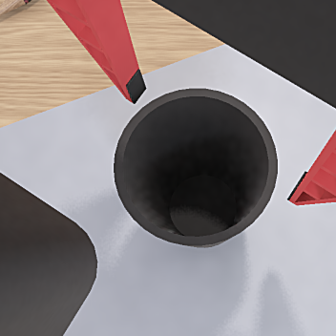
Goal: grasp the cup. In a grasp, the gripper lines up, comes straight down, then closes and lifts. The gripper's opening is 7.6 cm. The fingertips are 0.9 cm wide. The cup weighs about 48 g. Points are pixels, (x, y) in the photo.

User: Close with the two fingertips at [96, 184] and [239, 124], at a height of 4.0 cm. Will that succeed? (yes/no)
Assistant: no
